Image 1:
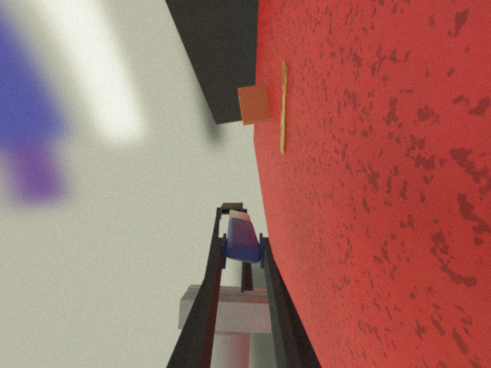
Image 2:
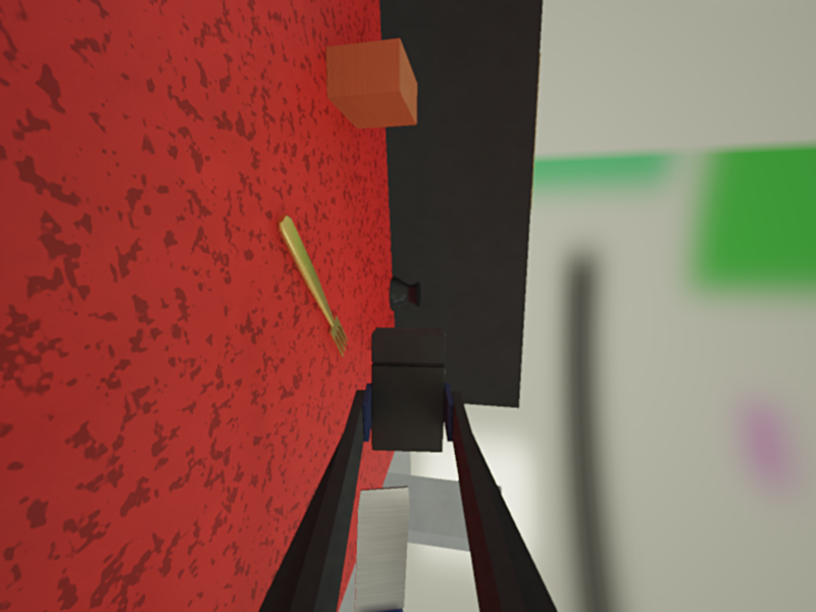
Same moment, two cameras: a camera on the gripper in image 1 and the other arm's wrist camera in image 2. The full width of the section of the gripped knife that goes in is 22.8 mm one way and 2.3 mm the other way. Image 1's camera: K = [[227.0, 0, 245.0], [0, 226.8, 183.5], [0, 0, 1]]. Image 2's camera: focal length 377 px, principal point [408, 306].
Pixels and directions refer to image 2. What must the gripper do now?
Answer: Tilt the gripped knife's tail end 2° to the right, pivoting on its leading end. Turn it 14° anticlockwise, as seen from its tail end. Shift the gripped knife 1.00 cm to the right and 0.32 cm toward the viewer. Then slide it straight in.
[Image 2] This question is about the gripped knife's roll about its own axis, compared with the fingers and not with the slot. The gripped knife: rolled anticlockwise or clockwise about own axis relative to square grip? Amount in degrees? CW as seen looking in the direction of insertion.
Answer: clockwise, 14°
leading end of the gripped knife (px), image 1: [239, 212]
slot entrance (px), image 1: [231, 211]
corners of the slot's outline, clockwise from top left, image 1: [221, 209], [241, 209], [241, 212], [221, 212]
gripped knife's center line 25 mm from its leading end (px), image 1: [239, 216]
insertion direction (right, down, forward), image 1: [-0.01, -0.05, 1.00]
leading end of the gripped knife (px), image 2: [384, 488]
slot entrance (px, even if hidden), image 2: [407, 446]
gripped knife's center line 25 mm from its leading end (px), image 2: [382, 540]
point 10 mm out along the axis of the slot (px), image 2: [407, 468]
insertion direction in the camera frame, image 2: [0.01, -0.99, -0.14]
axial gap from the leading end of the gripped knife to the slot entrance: 2.14 cm
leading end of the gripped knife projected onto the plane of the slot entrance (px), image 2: [384, 442]
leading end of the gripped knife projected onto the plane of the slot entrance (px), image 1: [239, 209]
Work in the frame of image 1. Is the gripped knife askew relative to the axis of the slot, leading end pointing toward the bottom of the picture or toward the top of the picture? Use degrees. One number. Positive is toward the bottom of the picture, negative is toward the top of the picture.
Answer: -1
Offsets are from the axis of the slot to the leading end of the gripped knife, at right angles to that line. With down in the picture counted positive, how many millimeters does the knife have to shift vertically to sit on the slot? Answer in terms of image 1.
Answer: 2.4 mm
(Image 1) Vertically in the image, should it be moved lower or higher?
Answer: Lower
